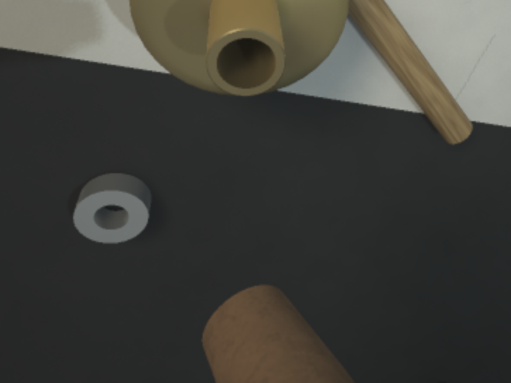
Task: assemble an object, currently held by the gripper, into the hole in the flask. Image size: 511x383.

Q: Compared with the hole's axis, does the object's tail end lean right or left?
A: right
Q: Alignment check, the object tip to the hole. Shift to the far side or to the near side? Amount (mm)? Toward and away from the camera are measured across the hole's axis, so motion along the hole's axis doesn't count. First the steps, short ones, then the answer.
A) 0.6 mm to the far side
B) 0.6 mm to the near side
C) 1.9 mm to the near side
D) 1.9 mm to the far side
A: Leading end at (245, 322), hole at (246, 63)
Gap along the axis ≈ 79.9 mm
Pushed straight in, it lands at (240, 57)
Its miss has a component of 6.6 px to the near side
Scale that way ≈ 3.44 px/mm
Offset = 6.6 / 3.44 = 1.9 mm
So: D
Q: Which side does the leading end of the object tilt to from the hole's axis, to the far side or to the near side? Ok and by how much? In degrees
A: 2° to the far side
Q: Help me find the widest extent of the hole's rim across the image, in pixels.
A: 60
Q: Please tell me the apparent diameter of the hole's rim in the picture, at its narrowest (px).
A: 50
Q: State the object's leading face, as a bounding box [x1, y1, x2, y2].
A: [202, 285, 285, 358]
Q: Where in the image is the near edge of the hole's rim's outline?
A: (245, 37)
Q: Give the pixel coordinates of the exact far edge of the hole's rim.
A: (247, 88)
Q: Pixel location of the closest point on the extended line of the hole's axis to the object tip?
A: (257, 329)
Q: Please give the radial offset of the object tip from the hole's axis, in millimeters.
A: 2.5
